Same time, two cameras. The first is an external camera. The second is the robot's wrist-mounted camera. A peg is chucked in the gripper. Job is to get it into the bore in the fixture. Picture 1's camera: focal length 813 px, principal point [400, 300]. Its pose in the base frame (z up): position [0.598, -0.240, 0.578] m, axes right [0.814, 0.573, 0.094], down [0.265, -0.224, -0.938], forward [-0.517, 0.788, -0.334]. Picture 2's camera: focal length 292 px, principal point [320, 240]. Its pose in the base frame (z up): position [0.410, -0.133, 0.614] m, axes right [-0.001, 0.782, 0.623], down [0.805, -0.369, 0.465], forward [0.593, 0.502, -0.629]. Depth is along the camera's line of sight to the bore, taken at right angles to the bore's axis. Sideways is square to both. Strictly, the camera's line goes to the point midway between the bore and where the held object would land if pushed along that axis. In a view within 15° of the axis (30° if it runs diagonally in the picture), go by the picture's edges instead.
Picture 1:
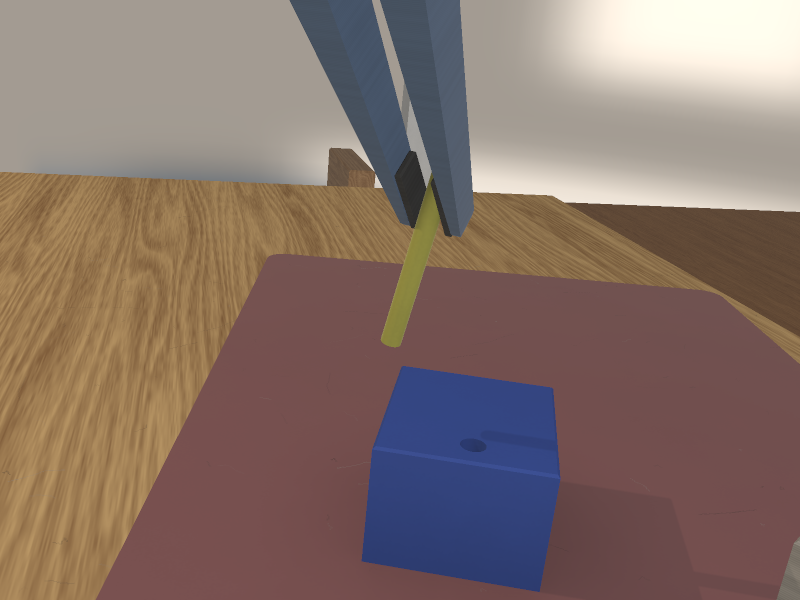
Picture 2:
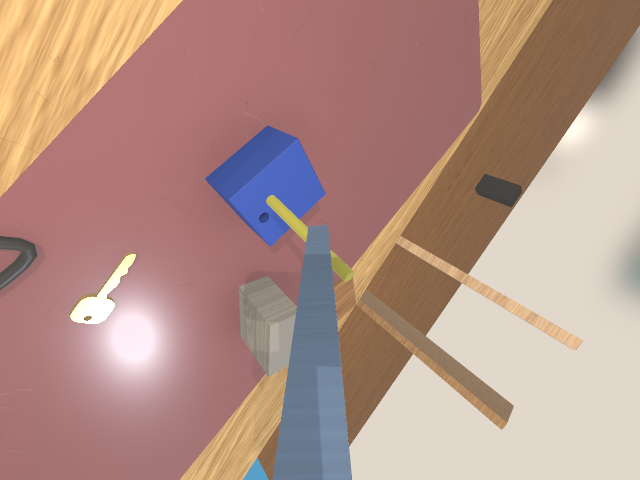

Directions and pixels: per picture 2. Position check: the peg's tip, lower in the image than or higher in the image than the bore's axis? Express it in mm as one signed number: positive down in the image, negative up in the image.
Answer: -11
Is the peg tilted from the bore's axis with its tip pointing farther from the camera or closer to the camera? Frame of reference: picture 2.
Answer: closer
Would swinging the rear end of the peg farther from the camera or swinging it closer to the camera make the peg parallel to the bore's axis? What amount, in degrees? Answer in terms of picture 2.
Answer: 10° closer
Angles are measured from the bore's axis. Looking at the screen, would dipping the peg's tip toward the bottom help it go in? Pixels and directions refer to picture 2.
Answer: Yes
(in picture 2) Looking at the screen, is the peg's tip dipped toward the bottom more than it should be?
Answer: No
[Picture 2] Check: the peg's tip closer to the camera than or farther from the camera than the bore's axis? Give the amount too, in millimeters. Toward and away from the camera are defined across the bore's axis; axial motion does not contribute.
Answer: 25 mm closer
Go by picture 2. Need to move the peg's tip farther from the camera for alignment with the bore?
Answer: yes
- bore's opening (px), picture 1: [473, 445]
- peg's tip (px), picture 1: [390, 341]
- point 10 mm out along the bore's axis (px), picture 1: [477, 412]
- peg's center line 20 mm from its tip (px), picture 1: [410, 277]
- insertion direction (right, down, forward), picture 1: [-0.09, 0.94, 0.33]
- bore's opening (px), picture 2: [264, 217]
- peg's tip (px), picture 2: [270, 199]
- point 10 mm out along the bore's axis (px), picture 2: [272, 224]
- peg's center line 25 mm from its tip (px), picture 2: [299, 227]
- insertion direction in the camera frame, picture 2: [-0.62, -0.46, 0.63]
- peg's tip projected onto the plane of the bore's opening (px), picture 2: [248, 183]
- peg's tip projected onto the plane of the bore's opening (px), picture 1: [382, 421]
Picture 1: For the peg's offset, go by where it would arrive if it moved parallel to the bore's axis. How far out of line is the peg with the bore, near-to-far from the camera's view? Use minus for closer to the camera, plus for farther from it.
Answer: +7 mm
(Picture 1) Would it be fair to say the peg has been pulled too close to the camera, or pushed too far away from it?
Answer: pushed
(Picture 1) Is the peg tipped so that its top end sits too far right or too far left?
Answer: right
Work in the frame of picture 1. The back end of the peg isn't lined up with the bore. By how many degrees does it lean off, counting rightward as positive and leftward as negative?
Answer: +11°
